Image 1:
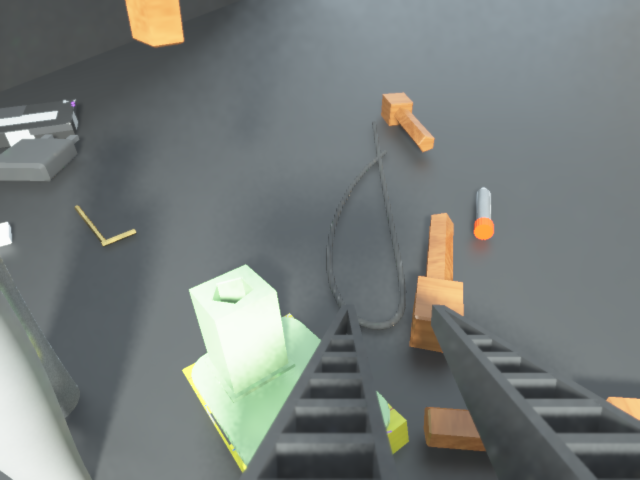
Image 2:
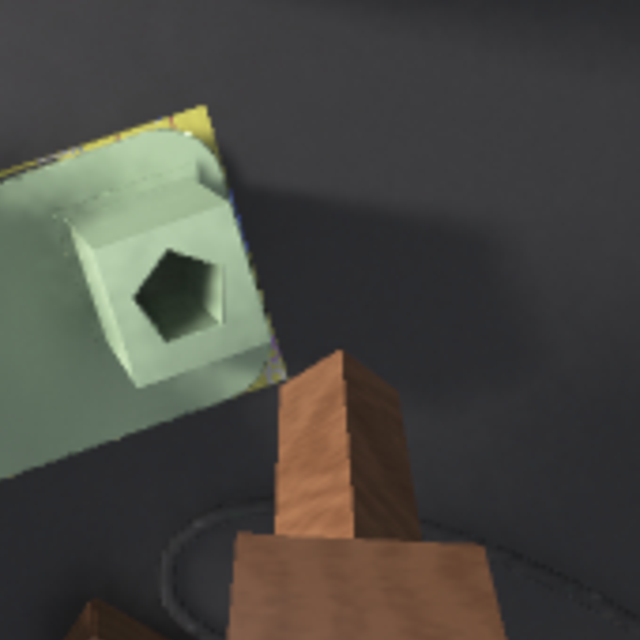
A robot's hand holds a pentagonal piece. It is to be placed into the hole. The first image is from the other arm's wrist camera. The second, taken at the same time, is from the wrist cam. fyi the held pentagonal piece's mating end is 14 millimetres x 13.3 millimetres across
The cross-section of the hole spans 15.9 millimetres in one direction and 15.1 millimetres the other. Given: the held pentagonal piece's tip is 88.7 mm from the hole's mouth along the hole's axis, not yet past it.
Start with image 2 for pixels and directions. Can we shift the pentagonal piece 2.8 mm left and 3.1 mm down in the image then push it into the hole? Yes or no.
No. Tilt the pentagonal piece's back end 14° right and 5° up in the image, pivoting on its tip. Roll it 18° counterclockwise, as seen from its back end. Then make that move, and slide it straight in.
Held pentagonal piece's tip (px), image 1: (161, 39)
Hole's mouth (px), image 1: (231, 290)
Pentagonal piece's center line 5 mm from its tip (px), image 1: (158, 20)
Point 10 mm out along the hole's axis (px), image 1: (226, 269)
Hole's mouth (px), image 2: (183, 296)
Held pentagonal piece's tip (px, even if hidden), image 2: (337, 405)
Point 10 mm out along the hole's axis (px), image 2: (194, 307)
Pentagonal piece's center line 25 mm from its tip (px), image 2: (342, 480)
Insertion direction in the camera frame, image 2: [-0.11, -0.25, 0.96]
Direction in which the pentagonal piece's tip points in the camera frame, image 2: [0.13, -0.33, 0.93]
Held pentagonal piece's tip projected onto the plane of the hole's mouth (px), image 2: (199, 278)
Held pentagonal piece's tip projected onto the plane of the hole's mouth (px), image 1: (222, 288)
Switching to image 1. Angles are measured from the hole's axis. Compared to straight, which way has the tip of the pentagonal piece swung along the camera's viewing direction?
Away from the camera
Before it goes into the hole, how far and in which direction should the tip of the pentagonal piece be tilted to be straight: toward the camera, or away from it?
14° toward the camera
